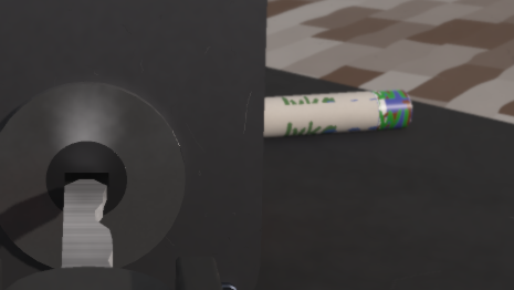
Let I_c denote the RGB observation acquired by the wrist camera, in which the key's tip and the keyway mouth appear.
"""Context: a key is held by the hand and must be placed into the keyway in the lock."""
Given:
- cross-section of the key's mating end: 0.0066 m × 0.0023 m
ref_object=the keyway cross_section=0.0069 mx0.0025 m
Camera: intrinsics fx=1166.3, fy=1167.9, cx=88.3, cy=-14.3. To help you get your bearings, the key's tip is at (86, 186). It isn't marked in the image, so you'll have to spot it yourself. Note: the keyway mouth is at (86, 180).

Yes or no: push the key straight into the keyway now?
Yes. It's lined up and straight, so slide it straight in.
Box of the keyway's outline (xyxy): [64, 172, 108, 187]
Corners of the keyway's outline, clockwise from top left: (64, 172), (108, 172), (108, 187), (64, 187)
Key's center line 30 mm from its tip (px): (87, 266)
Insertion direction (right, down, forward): [0.00, -0.17, 0.99]
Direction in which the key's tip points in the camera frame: [-0.01, -0.17, 0.99]
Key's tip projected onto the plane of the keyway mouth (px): (86, 180)
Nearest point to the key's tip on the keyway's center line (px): (86, 186)
